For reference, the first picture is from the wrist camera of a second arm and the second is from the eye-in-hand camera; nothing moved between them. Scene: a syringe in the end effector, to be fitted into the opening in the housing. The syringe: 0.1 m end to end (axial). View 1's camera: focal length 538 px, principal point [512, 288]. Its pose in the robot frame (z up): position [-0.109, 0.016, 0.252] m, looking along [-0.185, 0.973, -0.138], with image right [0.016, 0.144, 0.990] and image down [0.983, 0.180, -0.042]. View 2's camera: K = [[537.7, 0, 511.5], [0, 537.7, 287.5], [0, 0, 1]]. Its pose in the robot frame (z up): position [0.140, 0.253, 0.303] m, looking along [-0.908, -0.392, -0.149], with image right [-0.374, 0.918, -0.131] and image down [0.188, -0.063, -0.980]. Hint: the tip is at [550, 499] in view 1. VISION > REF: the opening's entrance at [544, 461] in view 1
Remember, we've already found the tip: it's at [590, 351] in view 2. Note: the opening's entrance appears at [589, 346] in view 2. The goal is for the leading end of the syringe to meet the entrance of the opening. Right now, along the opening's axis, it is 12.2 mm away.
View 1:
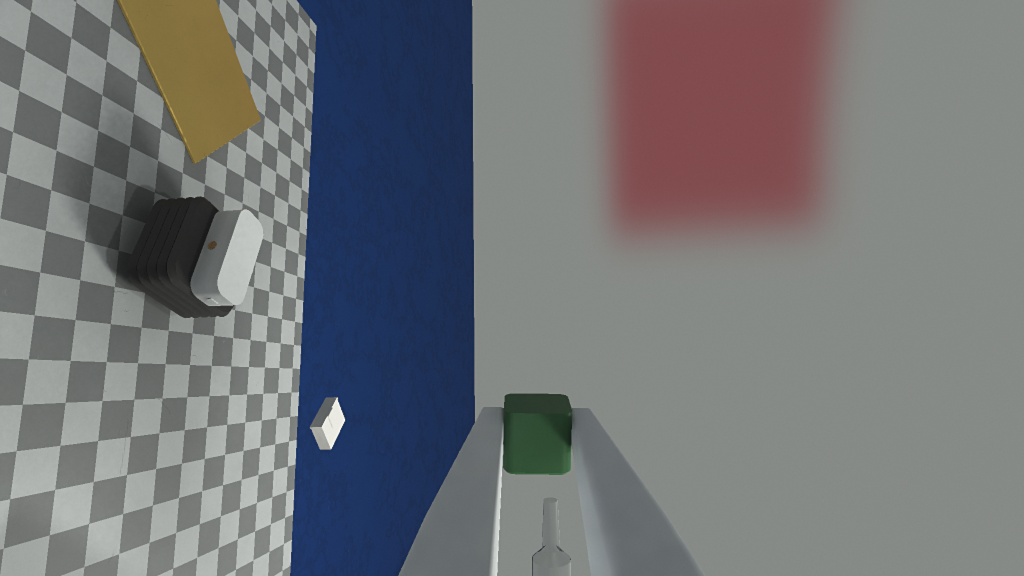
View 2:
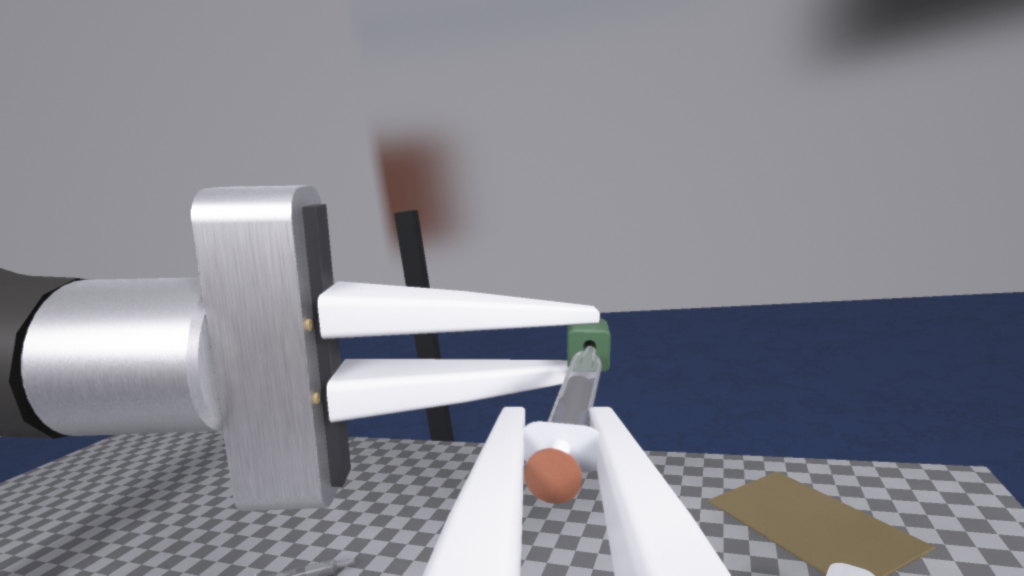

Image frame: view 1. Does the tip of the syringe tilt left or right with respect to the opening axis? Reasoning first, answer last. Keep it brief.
Tip at [550, 499]
20 mm back along its center line: [551, 565]
If it were straight, that would be at [549, 560]
The difference has a component of 1.9 px right
At about 3.23 px/mm, that's 1.9 / 3.23 = 0.6 mm
Its tail end leans asin(0.6 / 20) = 2° that way, so its tip points left
Final answer: Left
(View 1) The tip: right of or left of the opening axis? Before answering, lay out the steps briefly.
Tip at [550, 499], opening at [544, 461]
Gap along the axis ≈ 12.2 mm
Pushed straight in, it lands at [551, 462]
Its miss has a component of 6.8 px right
Scale that way ≈ 3.26 px/mm
Offset = 6.8 / 3.26 = 2.1 mm
Final answer: Right
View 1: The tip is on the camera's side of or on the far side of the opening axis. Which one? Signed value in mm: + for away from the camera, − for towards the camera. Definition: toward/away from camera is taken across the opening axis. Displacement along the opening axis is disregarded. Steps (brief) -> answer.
View 1: tip at [550, 499], opening at [544, 461]
View 2: tip at [590, 351], opening at [589, 346]
Let g be the gap along the axis, d the offset away from view 1's camera, and s the offset to the right in view 1
s ≈ 2.1 mm
In view 1 it looks 11.2 mm out along the axis: 0.92 g - 0.4 d = 11.2
In view 2 it looks 0.0 mm across the axis (right is positive): 1.0 d + 0.08 s = 0.0
Solving: g = 12.1 mm, d = -0.2 mm
Final answer: -0.2
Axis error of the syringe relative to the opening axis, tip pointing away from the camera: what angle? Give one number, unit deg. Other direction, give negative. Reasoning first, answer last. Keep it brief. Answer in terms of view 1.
Tip at [550, 499]
20 mm back along its center line: [551, 565]
If it were straight, that would be at [549, 560]
The difference has a component of 5.4 px towards the camera
At about 1.96 px/mm, that's 5.4 / 1.96 = 2.8 mm
Its tail end leans asin(2.8 / 20) = 8° that way, so its tip points away from the camera
Final answer: 8
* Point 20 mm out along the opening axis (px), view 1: [543, 523]
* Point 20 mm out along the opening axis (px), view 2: [591, 362]
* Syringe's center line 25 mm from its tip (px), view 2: [584, 371]
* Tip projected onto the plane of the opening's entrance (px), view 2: [589, 341]
